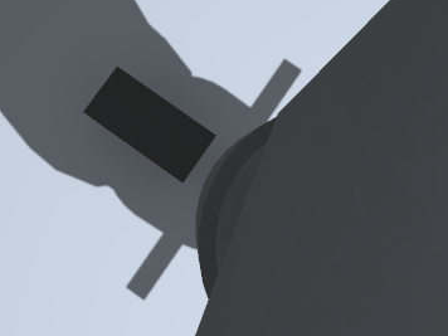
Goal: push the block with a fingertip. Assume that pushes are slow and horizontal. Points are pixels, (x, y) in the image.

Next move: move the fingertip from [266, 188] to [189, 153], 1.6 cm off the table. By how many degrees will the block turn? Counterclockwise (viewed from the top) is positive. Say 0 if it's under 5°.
0
